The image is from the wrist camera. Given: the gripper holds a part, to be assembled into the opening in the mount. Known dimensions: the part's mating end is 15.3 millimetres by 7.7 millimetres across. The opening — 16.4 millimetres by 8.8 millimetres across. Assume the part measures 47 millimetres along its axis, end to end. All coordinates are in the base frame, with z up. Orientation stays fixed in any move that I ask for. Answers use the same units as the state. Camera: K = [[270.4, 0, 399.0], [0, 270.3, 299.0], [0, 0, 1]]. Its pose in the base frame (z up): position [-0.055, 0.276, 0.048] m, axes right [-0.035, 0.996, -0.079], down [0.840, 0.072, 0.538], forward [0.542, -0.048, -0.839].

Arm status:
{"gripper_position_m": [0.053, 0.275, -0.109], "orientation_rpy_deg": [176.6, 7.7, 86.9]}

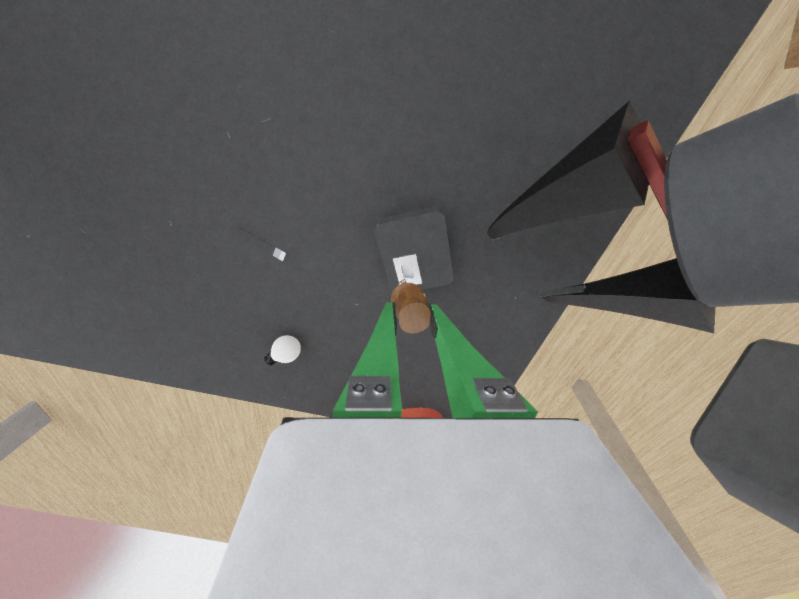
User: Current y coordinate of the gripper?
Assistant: 0.275
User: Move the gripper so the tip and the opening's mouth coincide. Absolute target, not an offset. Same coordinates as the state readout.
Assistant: [0.050, 0.277, -0.132]
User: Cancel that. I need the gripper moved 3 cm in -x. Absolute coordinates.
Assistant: [0.023, 0.275, -0.109]
